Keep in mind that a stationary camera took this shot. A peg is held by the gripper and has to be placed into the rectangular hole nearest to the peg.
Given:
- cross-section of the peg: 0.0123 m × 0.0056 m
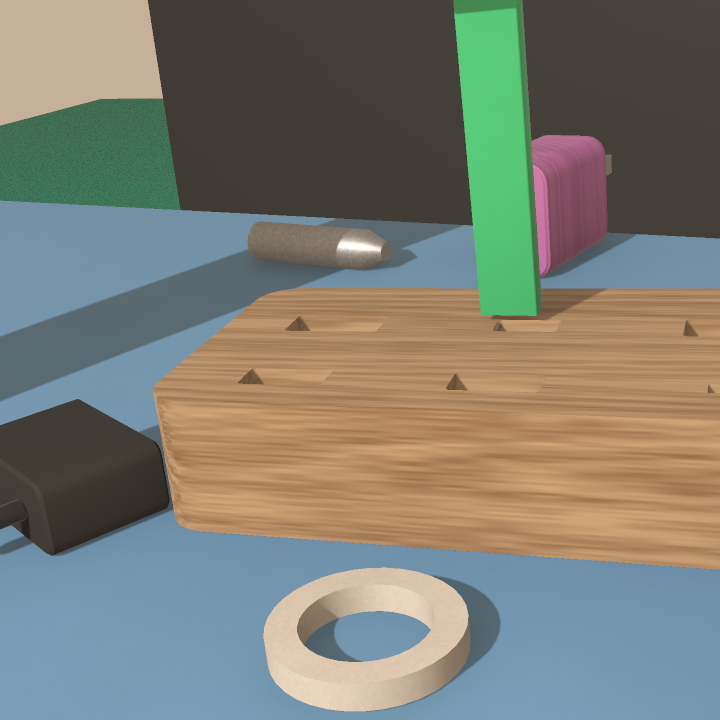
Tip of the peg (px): [511, 309]
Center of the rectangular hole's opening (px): [527, 325]
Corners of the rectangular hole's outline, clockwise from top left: [500, 320], [559, 321], [554, 330], [494, 330]
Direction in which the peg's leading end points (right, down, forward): [0.12, 0.90, 0.43]
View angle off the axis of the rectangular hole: 70 degrees
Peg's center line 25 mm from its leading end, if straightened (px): [504, 195]
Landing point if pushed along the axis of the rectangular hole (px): [512, 320]
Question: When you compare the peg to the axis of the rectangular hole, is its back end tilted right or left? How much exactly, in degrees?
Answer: 1 degree left
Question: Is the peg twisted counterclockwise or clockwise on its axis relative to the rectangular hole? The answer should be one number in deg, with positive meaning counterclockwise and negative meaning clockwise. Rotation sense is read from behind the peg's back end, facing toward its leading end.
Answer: -1
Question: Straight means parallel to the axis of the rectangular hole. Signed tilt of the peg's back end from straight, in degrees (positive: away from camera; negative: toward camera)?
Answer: -5°
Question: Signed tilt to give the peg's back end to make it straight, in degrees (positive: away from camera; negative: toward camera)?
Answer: +5°
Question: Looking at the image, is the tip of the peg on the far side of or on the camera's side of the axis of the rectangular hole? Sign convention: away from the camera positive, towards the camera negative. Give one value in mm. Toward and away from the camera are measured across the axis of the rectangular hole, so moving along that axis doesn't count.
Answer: 4.2
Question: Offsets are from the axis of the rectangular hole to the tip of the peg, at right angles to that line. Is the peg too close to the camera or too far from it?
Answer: Too far
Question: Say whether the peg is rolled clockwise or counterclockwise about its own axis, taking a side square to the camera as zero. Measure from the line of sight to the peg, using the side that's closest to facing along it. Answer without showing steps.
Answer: Clockwise
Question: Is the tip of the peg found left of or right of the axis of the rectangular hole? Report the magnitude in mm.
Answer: 3.1 mm left
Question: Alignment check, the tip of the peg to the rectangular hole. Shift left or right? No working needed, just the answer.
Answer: Right
